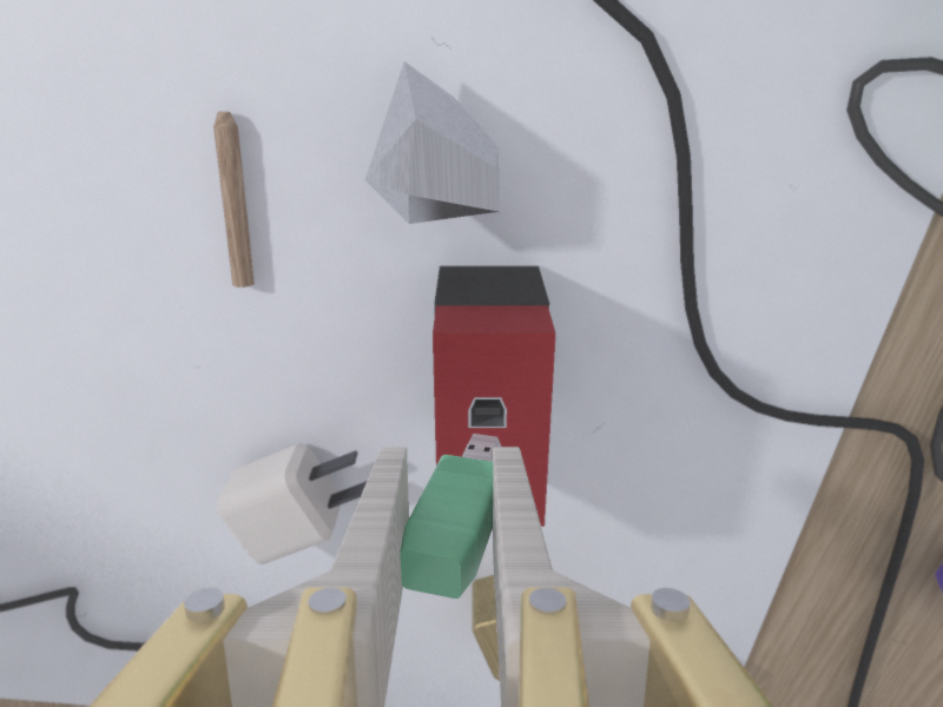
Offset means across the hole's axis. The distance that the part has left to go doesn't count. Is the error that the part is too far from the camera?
No
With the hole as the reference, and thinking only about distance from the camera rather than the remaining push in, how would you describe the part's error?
Closer to the camera than the target
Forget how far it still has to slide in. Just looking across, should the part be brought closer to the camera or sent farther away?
farther away
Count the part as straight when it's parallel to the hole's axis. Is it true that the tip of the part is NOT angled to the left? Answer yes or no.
yes
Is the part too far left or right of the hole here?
left
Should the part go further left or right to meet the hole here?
right
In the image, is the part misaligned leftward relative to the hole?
Yes
